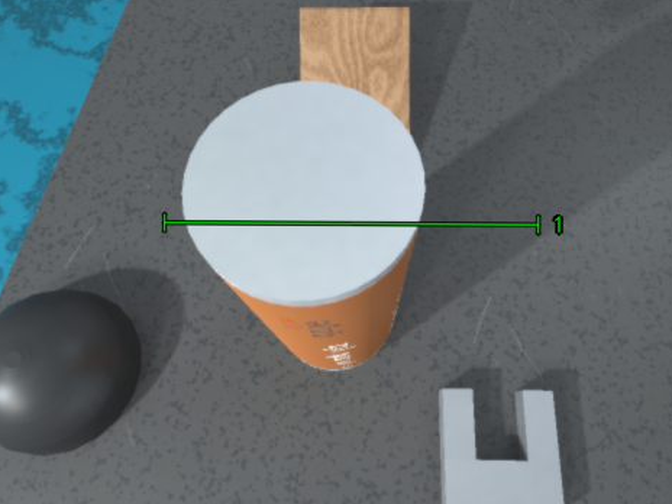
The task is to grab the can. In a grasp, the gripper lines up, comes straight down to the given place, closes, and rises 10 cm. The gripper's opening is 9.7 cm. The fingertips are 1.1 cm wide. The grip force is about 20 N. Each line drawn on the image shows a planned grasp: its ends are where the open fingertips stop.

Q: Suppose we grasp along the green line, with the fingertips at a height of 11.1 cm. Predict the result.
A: It's held firmly, and lifts cleanly.
